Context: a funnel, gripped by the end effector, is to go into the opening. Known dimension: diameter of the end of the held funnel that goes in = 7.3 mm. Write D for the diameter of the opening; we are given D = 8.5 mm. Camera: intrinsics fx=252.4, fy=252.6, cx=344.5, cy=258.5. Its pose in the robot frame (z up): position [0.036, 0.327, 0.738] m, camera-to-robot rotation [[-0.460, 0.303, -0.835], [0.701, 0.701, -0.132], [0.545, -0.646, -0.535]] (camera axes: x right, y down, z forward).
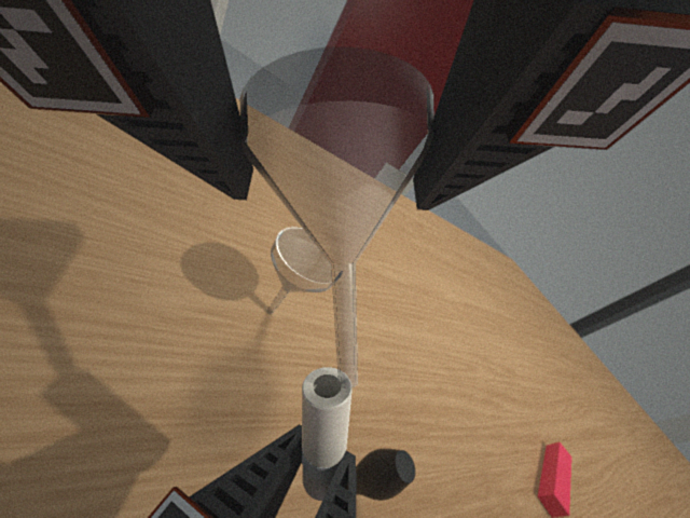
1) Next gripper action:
Swing the funnel's back end 6° right and 20° toward the camera, pivoting on its tip. Move the funnel 6.2 mm left. Then push it straight in.

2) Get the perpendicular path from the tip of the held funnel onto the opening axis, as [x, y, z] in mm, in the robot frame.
[2.8, -4.5, -3.1]

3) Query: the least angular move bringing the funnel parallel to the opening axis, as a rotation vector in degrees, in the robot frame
[-14, 13, 9]

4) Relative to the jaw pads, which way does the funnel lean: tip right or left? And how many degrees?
Right, 5°

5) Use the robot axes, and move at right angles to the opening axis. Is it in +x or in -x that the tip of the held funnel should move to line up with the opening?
+x
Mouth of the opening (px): (327, 385)
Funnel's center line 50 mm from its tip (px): (341, 214)
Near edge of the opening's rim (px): (325, 398)
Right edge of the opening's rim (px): (341, 386)
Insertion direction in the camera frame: [-0.06, 0.93, 0.37]
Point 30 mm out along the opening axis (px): (331, 298)
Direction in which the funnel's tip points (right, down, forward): [0.04, 1.00, 0.02]
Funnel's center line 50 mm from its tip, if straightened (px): (362, 217)
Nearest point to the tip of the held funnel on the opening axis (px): (327, 382)
